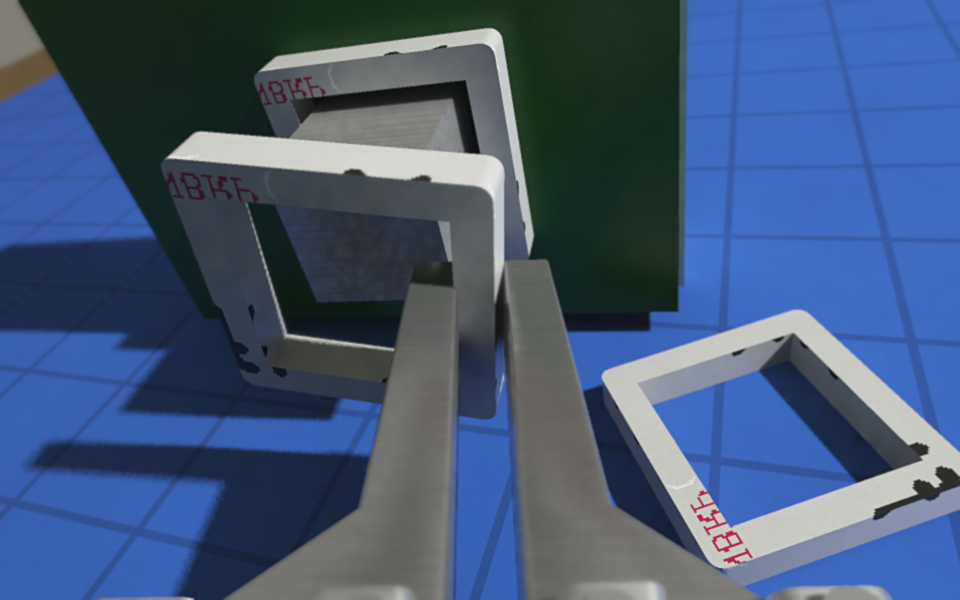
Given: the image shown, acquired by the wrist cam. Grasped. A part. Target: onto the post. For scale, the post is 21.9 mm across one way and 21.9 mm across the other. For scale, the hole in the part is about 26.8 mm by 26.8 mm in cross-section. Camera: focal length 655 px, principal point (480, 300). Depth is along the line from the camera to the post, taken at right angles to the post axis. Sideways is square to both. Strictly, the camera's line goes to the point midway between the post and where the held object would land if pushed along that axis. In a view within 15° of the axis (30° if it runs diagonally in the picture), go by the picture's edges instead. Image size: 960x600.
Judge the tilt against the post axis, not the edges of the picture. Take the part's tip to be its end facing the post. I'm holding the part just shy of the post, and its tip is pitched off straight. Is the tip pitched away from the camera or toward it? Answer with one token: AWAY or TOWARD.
TOWARD

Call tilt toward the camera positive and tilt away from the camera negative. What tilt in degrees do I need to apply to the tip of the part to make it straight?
-2°

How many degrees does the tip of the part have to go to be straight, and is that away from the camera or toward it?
2°, away from the camera

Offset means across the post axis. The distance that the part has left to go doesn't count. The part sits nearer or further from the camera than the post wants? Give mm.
Nearer, 1.2 mm.

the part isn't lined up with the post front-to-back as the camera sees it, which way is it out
forward, toward the camera

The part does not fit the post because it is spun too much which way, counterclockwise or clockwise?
clockwise

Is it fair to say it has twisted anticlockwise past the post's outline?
No

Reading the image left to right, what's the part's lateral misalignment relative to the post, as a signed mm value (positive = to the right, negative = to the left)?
+2.0 mm

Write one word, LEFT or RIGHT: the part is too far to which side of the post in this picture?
RIGHT
